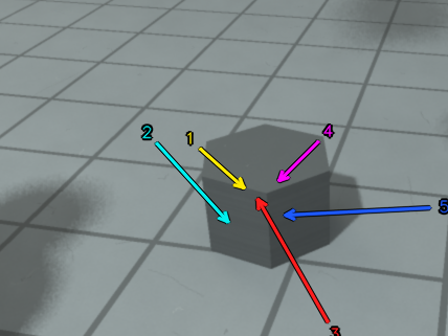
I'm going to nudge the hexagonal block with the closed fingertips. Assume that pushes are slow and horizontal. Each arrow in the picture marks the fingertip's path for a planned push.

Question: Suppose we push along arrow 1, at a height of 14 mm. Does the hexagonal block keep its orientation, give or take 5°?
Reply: No.
